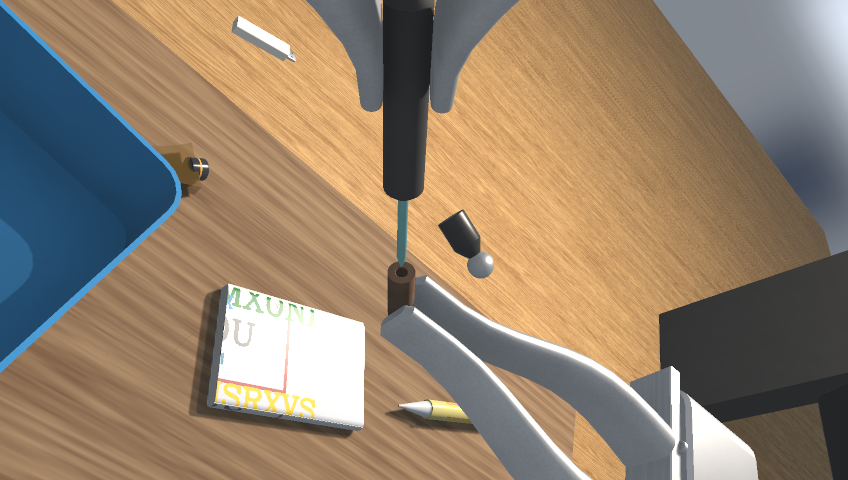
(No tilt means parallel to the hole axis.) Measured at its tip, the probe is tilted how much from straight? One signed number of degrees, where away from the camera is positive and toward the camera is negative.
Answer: -4°
